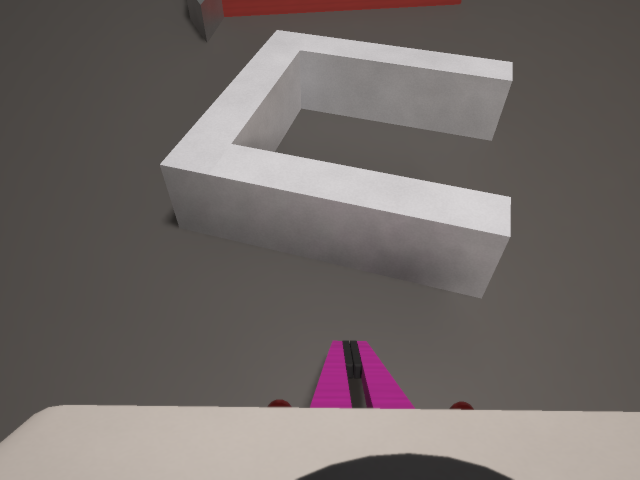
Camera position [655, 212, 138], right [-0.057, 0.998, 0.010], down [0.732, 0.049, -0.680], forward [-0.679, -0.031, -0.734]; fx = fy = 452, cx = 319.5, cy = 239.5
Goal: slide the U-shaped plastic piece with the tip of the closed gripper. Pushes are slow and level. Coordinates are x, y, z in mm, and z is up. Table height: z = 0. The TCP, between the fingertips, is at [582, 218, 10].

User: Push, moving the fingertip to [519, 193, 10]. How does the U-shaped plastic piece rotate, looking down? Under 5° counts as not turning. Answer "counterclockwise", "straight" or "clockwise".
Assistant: clockwise
